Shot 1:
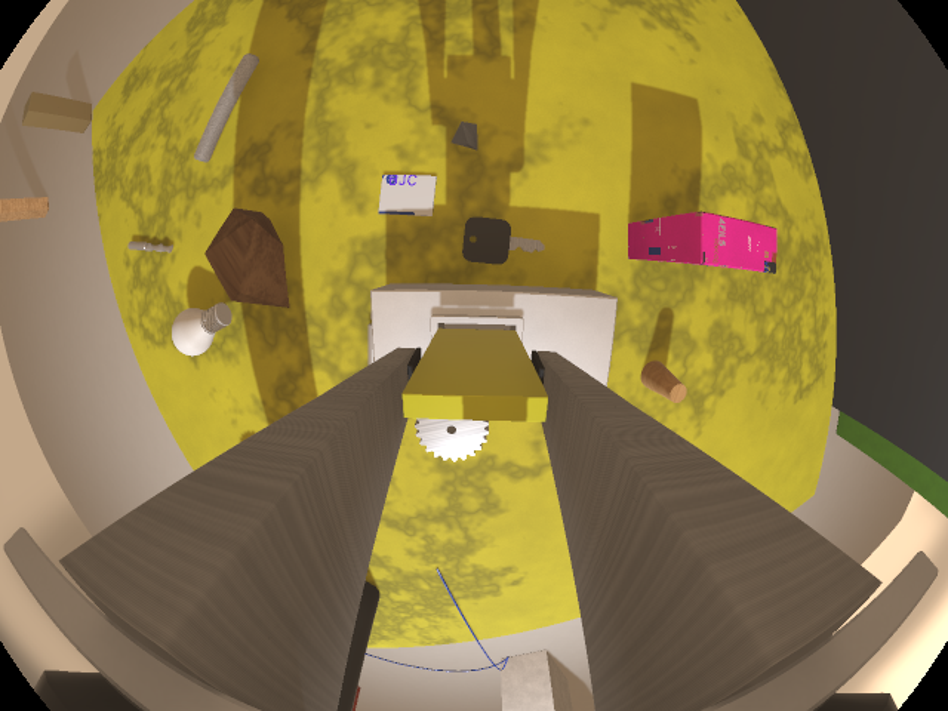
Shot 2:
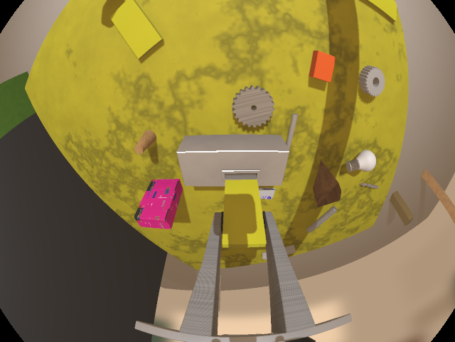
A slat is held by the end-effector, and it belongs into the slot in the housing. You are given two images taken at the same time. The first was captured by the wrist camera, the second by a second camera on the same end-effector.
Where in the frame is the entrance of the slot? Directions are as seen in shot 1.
(476, 333)

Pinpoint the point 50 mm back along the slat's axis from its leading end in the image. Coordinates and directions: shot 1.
(475, 373)

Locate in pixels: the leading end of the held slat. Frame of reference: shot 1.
(476, 336)

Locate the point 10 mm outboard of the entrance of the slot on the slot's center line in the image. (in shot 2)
(241, 182)

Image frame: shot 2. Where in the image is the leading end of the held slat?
(241, 181)

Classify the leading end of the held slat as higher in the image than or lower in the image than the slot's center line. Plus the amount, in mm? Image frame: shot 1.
Higher, 0.5 mm

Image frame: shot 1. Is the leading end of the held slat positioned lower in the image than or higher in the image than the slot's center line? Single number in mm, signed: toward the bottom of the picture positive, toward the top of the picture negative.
-0.5

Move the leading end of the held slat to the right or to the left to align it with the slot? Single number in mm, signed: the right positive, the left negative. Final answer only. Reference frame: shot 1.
0.0

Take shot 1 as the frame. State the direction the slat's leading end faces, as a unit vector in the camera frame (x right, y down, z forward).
[0.01, -0.28, 0.96]

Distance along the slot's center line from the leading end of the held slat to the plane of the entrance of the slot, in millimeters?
8.7 mm

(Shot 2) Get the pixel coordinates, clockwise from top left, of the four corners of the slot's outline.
(224, 173), (257, 173), (256, 179), (224, 179)

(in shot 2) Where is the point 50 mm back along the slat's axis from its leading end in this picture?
(243, 220)

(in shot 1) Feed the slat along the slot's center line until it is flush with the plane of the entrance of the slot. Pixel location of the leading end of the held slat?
(476, 332)

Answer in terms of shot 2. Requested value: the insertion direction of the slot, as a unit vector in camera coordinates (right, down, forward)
[0.02, -0.62, 0.78]

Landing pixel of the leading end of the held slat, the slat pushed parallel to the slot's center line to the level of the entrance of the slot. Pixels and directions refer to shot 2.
(240, 176)

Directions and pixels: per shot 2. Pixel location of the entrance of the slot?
(240, 176)

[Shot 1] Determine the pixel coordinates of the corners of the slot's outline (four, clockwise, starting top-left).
(437, 323), (516, 325), (515, 343), (437, 341)

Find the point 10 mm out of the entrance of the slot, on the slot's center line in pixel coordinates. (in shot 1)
(476, 338)
